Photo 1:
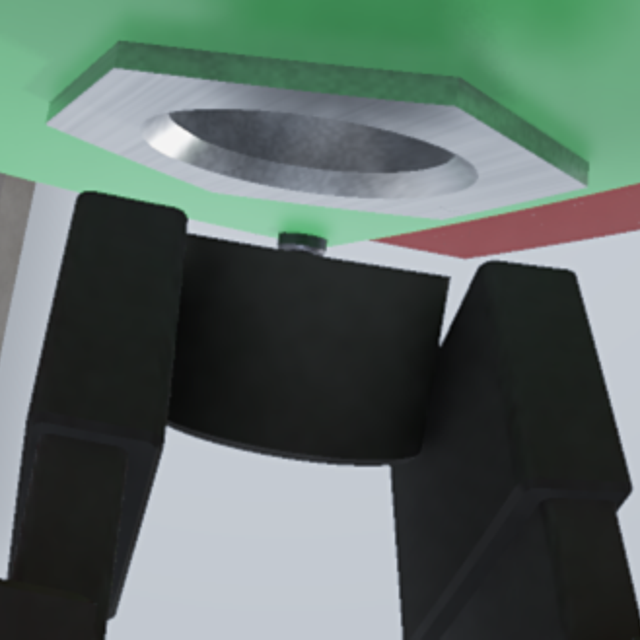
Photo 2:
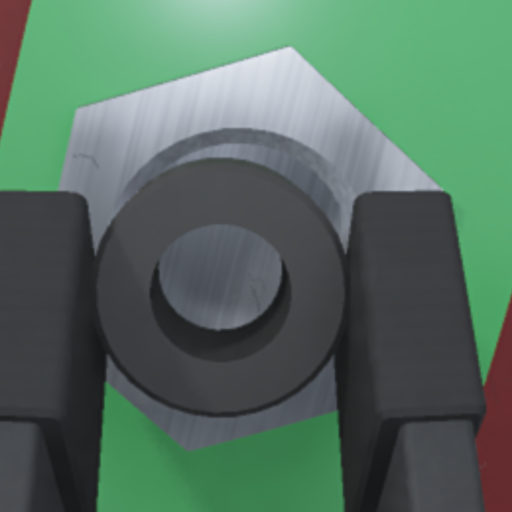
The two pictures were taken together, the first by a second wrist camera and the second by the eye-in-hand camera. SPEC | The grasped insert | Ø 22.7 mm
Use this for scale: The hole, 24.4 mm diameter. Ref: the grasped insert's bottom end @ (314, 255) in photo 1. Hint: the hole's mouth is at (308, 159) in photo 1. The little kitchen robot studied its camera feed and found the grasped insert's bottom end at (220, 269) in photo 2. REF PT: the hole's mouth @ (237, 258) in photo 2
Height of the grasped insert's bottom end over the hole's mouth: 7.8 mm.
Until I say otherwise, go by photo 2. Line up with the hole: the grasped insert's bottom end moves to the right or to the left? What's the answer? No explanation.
right

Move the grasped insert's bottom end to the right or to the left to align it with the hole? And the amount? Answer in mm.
right, 2 mm

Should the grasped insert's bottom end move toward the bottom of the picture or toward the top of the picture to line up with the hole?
down

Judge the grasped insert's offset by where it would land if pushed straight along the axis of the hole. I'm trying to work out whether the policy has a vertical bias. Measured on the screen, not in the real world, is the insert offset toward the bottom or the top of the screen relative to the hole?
Top
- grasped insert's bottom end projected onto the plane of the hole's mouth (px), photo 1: (327, 165)

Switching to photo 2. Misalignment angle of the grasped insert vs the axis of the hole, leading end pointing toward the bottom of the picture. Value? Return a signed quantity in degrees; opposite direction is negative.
+8

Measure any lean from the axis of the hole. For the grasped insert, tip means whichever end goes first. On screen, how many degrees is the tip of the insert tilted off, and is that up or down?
8°, down
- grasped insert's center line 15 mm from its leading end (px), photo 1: (283, 430)
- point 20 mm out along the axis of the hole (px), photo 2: (241, 316)
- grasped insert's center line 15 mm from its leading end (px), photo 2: (220, 293)
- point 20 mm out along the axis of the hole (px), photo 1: (271, 397)
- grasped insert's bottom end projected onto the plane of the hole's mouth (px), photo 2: (220, 250)

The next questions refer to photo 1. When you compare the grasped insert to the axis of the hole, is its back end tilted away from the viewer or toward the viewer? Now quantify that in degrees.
away, 8°

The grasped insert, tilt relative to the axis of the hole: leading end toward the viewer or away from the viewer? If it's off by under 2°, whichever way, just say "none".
toward

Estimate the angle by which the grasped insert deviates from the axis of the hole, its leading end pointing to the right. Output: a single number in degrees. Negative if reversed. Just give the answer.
+1

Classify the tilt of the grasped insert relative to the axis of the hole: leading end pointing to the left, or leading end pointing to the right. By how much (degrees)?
right, 1°

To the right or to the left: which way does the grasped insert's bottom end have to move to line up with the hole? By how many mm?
left, 2 mm
